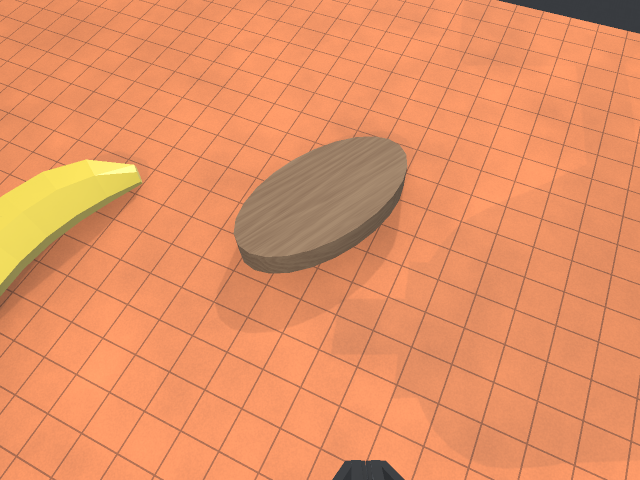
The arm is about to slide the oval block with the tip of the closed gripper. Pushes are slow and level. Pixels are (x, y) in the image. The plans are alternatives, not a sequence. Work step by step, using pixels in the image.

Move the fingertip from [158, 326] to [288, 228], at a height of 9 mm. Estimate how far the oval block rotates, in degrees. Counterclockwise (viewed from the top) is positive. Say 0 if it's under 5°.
Center of mass: [324, 201]
The line of the push goes through the center of mass.
That leaves almost no lever to turn it.
Answer: 0

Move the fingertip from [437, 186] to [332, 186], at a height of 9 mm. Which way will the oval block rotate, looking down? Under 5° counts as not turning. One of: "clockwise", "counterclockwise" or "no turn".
Center of mass: [324, 201]
Looking along the push, its line passes 8 mm right of the center of mass.
Pushing on the right turns it counterclockwise.
Answer: counterclockwise

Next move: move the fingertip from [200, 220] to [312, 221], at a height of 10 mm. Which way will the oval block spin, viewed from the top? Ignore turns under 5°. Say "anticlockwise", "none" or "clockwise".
Center of mass: [324, 201]
Looking along the push, its line passes 13 mm right of the center of mass.
Pushing on the right turns it counterclockwise.
Answer: anticlockwise

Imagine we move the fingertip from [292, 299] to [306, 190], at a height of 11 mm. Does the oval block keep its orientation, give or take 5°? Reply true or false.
Center of mass: [324, 201]
Looking along the push, its line passes 9 mm left of the center of mass.
Pushing on the left turns it clockwise.
Answer: false

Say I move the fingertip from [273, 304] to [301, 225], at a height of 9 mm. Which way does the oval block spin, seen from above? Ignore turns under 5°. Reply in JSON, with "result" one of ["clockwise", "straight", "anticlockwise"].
Center of mass: [324, 201]
Looking along the push, its line passes 7 mm left of the center of mass.
Pushing on the left turns it clockwise.
Answer: {"result": "clockwise"}

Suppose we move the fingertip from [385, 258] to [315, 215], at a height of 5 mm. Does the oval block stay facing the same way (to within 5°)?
Center of mass: [324, 201]
Looking along the push, its line passes 7 mm left of the center of mass.
Pushing on the left turns it clockwise.
Answer: No

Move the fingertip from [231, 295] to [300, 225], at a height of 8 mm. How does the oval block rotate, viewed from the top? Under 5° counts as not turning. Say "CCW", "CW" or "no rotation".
Center of mass: [324, 201]
The line of the push goes through the center of mass.
That leaves almost no lever to turn it.
Answer: no rotation
